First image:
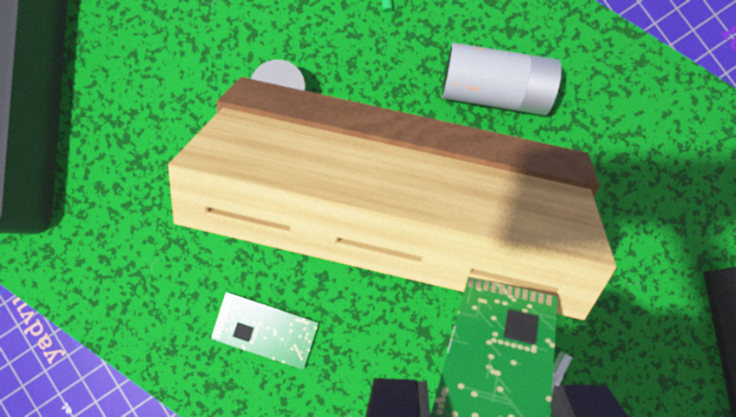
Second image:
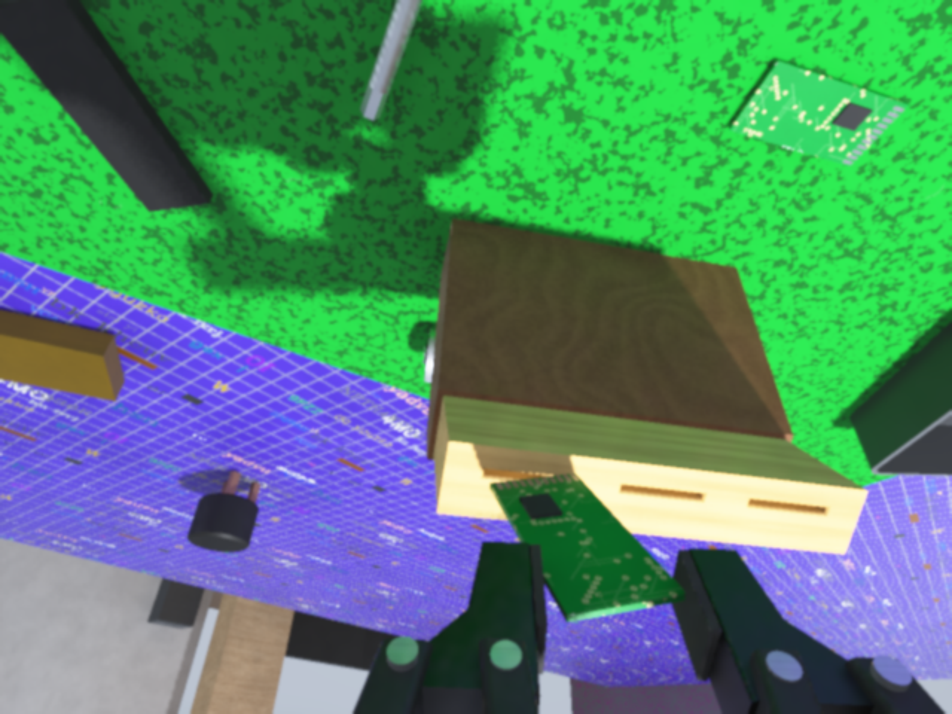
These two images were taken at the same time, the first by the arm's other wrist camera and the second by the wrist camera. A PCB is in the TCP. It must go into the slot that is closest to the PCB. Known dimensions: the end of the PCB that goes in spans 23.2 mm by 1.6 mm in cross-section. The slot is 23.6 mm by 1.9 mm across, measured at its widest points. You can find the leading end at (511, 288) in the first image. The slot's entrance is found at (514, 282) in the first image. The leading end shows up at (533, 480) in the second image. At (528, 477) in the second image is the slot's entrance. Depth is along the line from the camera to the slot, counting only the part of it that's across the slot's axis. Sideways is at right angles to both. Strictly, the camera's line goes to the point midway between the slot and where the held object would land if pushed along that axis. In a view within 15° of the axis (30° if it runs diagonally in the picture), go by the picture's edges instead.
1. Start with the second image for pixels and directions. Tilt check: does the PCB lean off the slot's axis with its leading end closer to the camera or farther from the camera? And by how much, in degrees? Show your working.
If it were straight, the PCB would be seen about 29° from end-on
It's seen about 34° from end-on
Its tail end leans 34 - 29 = 5° farther from the camera, so its leading end points closer to the camera
So: closer, 5°
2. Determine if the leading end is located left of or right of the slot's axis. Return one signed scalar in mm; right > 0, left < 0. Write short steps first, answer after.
Leading end at (533, 480), slot at (528, 477)
Gap along the axis ≈ 2.0 mm
Pushed straight in, it lands at (531, 476)
Its miss has a component of 3.6 px right
Scale that way ≈ 3.87 px/mm
Offset = 3.6 / 3.87 = 0.9 mm
So: 0.9
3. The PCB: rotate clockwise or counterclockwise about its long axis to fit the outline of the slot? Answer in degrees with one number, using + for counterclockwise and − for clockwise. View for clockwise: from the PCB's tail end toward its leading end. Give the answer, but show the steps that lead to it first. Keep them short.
Across its leading end, its midline runs from (489, 485) to (575, 475)
Matched to the slot, that would run from (489, 478) to (574, 481)
So it's rolled about 9° counterclockwise
So: -9
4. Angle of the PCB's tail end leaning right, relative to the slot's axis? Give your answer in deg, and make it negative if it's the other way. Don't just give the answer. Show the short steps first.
Leading end at (533, 480)
30 mm back along its center line: (584, 548)
If it were straight, that would be at (562, 549)
The difference has a component of 21.0 px right
At about 4.91 px/mm, that's 21.0 / 4.91 = 4.3 mm
Its tail end leans asin(4.3 / 30) = 8° that way, so its leading end points left
So: 8
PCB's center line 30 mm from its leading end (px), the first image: (496, 378)
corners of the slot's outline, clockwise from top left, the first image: (472, 269), (559, 290), (556, 295), (470, 275)
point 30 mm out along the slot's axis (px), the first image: (522, 376)
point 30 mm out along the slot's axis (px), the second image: (555, 545)
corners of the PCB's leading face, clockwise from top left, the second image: (489, 482), (575, 472), (575, 478), (489, 488)
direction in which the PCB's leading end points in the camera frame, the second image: [-0.25, -0.26, 0.93]
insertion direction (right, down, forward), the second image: [-0.10, -0.25, 0.96]
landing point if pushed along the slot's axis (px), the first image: (510, 282)
